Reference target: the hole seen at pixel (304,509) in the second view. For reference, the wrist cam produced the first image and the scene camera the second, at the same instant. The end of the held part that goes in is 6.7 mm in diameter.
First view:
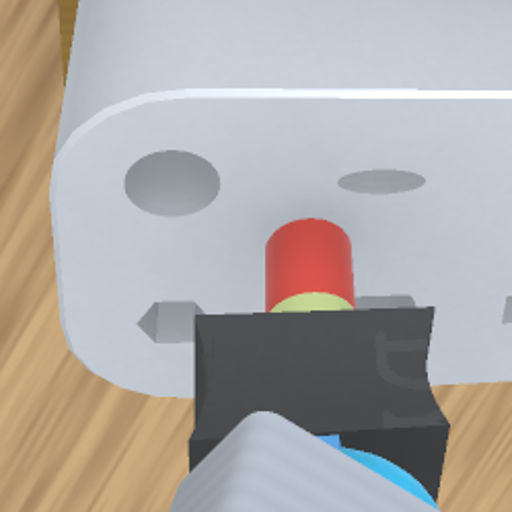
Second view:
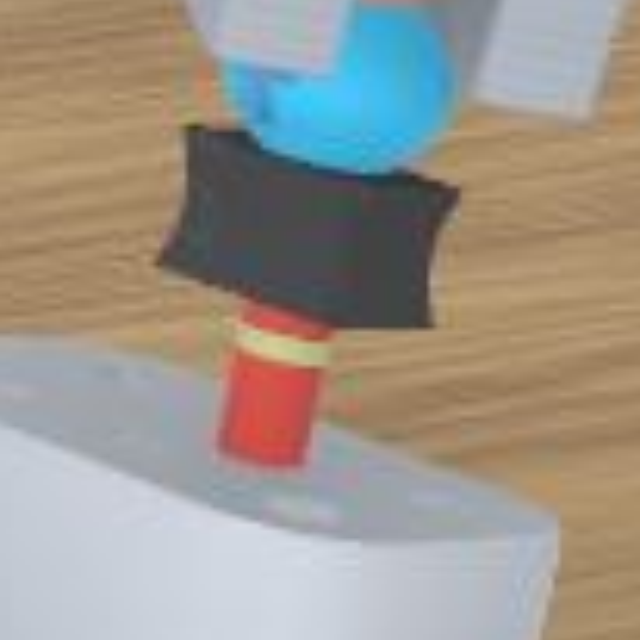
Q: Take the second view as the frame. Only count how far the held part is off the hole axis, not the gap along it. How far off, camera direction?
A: 11.4 mm too far from the camera.
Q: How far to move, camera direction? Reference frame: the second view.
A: 11.4 mm toward the camera.
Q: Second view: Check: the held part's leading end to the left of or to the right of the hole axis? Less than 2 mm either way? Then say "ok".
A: Left
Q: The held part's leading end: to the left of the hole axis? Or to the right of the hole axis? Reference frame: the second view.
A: Left
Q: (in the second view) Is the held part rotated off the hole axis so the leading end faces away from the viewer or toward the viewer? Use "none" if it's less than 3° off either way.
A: none
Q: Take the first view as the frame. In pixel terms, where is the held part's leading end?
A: [308, 246]
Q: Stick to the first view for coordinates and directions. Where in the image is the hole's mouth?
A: [172, 184]
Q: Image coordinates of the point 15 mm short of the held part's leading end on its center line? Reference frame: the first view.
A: [314, 401]
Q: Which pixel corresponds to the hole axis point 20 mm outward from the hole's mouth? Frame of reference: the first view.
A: [159, 401]
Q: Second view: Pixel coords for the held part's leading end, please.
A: [259, 457]
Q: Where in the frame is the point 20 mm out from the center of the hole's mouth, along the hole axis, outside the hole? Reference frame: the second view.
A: [362, 230]
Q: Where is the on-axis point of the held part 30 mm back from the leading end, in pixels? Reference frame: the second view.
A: [346, 48]
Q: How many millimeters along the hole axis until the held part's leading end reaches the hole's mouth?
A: 0.6 mm
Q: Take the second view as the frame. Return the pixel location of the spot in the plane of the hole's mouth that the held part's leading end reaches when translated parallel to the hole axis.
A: [258, 465]
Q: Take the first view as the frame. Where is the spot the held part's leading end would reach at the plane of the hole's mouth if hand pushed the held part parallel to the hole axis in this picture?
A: [308, 240]
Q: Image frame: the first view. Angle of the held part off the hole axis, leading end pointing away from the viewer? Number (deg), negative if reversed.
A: -1
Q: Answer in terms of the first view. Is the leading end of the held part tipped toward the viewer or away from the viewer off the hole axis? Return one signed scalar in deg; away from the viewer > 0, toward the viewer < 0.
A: -1
